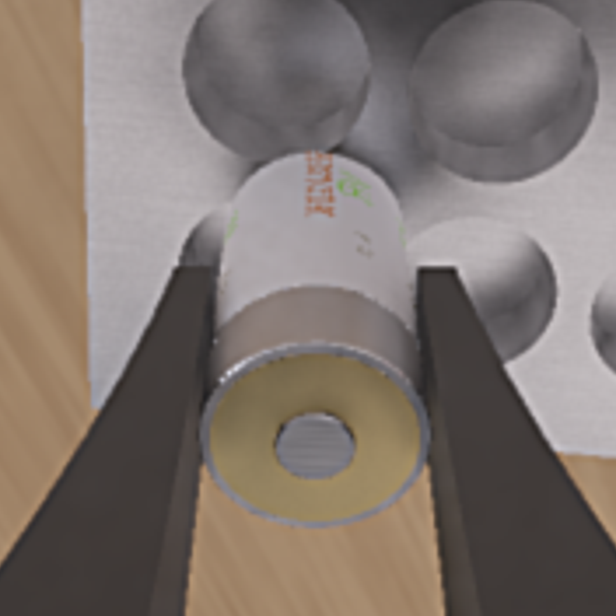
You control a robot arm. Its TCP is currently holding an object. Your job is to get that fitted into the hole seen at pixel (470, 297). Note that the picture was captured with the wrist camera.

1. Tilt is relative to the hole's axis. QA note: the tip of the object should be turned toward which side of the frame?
Right
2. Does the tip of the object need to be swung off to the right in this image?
Yes.
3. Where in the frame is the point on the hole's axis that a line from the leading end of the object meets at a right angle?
[471, 304]
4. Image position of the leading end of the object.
[314, 233]
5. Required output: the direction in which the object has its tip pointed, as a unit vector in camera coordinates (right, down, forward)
[0.00, -0.54, 0.84]
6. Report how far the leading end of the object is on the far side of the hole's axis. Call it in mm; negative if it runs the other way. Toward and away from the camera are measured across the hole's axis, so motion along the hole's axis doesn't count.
-12.2
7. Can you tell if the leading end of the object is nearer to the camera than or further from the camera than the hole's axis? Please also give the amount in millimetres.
12.2 mm nearer
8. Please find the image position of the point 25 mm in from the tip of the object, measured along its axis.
[314, 323]
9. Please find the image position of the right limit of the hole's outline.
[557, 295]
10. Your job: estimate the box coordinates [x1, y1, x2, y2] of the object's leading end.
[227, 151, 403, 309]
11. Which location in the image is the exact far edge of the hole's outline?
[468, 371]
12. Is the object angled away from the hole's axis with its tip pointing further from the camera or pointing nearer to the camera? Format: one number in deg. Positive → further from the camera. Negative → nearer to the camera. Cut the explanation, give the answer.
-4
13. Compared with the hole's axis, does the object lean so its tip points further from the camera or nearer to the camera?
Nearer
